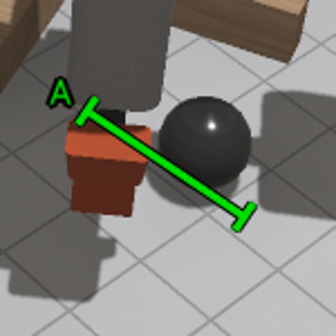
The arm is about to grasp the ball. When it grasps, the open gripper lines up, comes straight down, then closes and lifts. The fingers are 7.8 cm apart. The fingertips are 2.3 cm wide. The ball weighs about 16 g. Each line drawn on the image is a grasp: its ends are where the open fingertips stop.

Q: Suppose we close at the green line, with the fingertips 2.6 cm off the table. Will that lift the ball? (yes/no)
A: no
